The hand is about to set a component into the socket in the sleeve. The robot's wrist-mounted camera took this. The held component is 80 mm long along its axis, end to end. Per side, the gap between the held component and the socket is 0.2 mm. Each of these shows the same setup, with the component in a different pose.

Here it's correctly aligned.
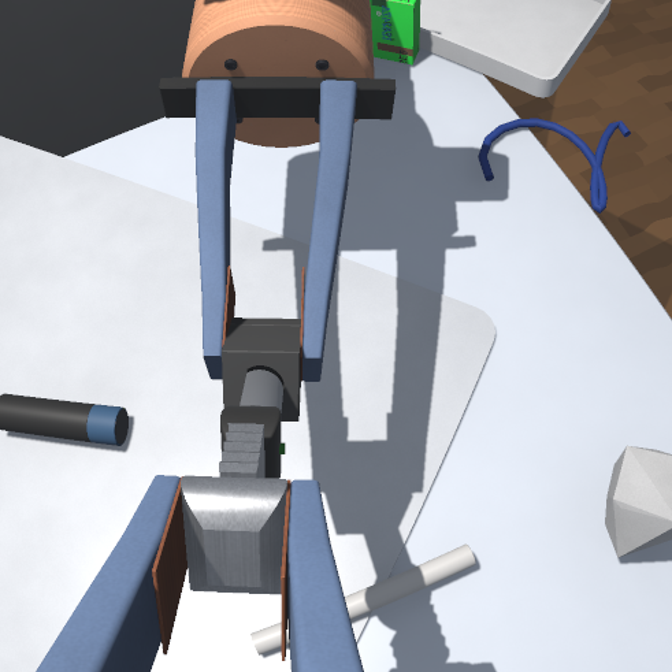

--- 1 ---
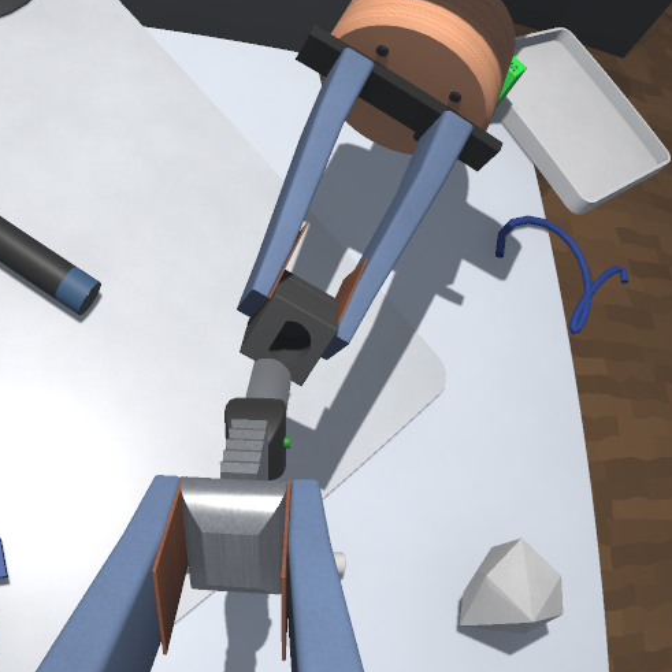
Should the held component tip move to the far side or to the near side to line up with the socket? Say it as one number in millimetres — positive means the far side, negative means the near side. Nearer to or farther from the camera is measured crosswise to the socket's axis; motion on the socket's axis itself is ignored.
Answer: -4.8

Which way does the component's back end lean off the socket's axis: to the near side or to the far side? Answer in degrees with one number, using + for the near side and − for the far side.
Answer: -2

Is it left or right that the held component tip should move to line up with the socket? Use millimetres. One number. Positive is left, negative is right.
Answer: -4.4

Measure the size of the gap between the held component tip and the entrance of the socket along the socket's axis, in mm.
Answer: 18.1 mm

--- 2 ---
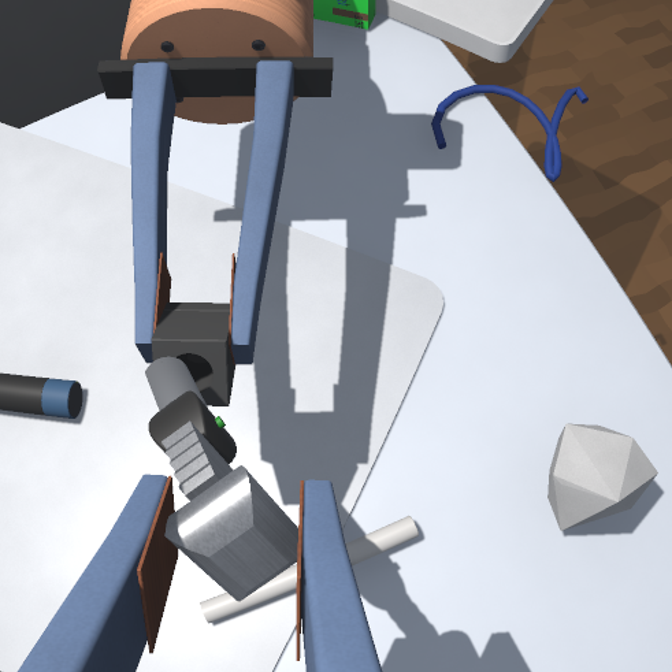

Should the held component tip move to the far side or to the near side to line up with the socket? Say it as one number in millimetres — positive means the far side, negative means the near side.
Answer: 3.0

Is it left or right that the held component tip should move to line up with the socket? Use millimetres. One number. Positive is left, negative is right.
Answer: -6.6

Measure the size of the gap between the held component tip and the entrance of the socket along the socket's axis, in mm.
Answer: 11.6 mm

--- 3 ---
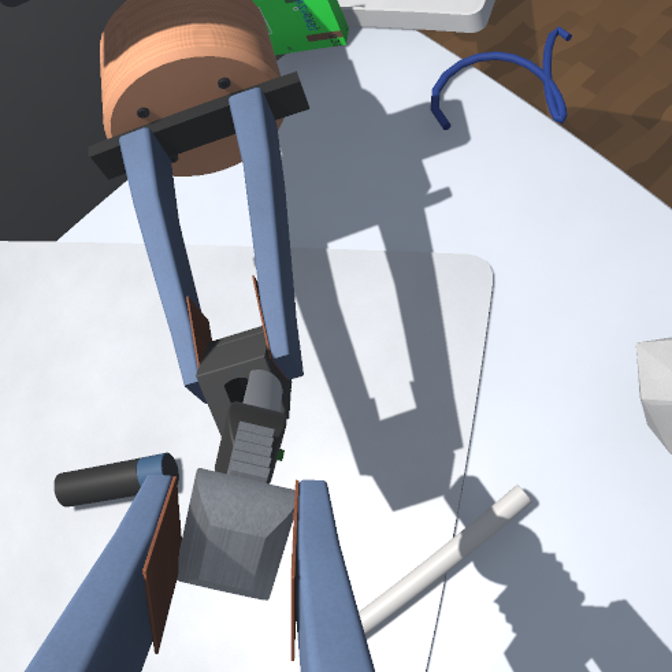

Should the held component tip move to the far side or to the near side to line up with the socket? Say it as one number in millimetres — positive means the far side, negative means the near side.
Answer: 8.6

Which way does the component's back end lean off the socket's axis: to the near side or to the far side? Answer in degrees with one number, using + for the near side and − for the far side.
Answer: 0

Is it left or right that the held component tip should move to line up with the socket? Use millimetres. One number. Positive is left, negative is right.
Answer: 4.5

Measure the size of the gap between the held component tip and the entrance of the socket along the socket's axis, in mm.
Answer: 10.1 mm

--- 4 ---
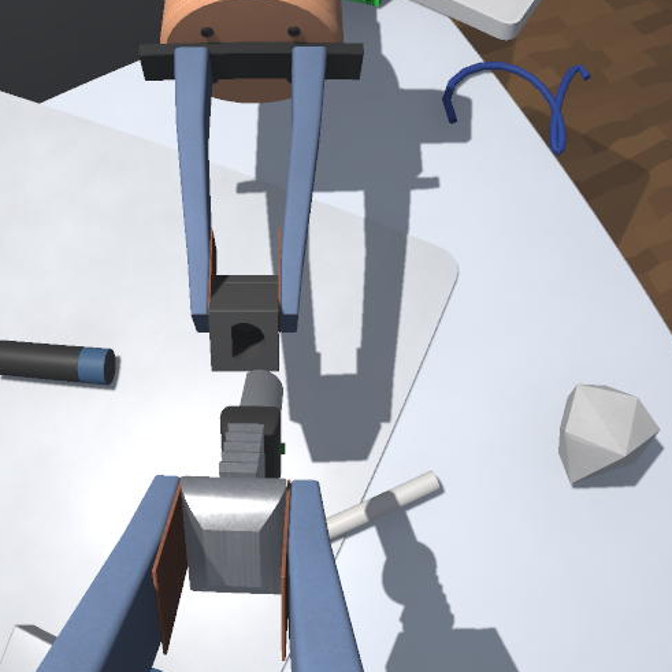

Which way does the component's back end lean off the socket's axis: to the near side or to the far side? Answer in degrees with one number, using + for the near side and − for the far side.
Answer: 7

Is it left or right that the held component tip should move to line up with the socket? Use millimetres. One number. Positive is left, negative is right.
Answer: 5.9

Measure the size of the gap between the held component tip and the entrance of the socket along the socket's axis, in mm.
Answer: 29.4 mm

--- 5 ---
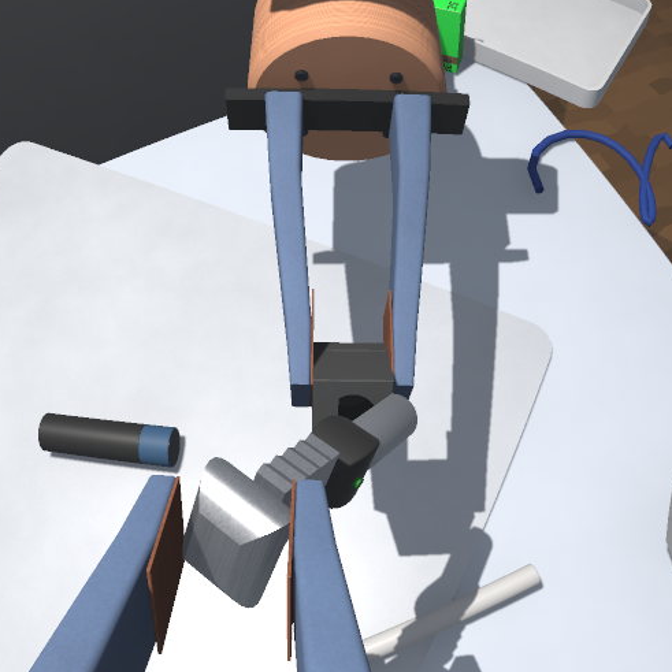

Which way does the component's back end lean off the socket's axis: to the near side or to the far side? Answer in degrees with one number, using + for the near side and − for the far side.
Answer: 9

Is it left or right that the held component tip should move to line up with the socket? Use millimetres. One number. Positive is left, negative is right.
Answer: 12.4

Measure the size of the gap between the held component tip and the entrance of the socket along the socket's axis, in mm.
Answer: 2.8 mm

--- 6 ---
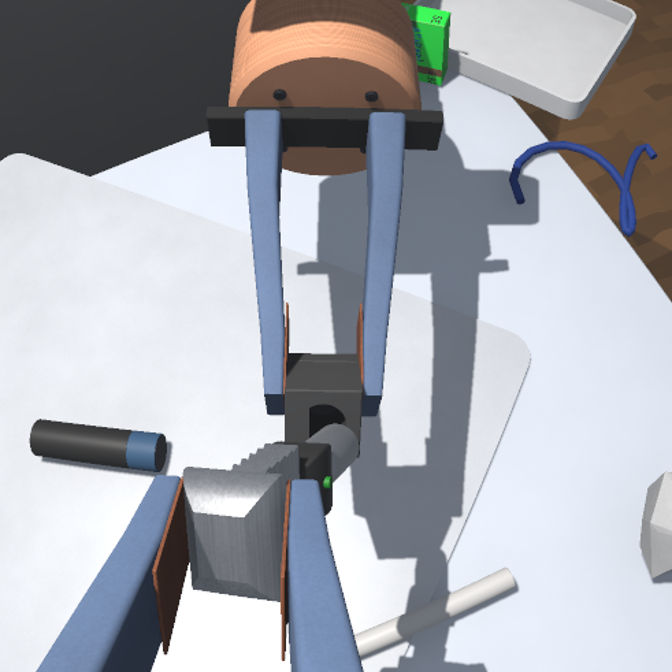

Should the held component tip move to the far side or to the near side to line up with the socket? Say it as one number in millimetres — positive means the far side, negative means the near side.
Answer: -4.3

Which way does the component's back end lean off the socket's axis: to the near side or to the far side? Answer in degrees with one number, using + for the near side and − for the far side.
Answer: 14

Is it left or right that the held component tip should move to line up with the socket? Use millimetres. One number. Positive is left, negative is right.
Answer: 4.1

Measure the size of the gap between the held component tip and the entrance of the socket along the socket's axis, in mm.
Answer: 5.1 mm

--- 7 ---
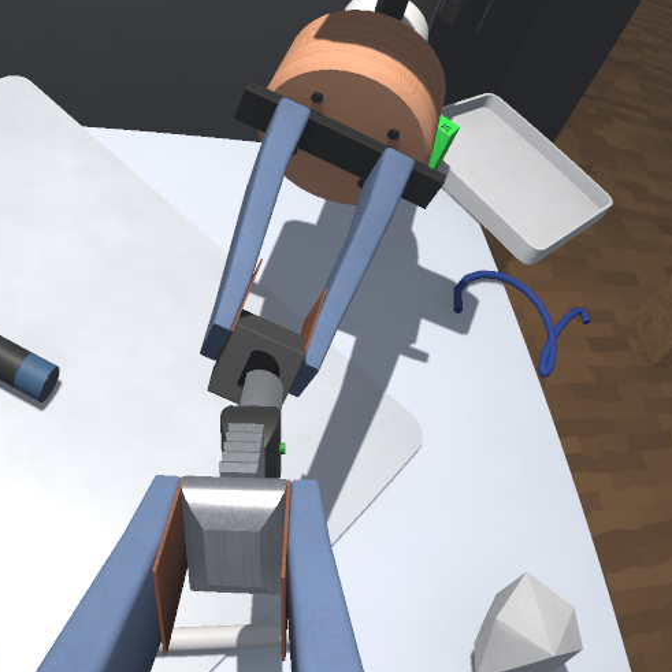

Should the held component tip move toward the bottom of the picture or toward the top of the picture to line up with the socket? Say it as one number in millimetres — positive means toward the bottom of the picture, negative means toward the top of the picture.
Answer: -3.5

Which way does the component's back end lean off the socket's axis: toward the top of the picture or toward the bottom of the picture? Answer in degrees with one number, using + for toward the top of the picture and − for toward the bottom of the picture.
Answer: -9

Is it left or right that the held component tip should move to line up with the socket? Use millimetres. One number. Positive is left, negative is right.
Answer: 1.1

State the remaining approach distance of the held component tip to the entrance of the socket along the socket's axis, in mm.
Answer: Hard to tell from nearly end-on: roughly 0 to 22 mm. A look from the side would settle it.
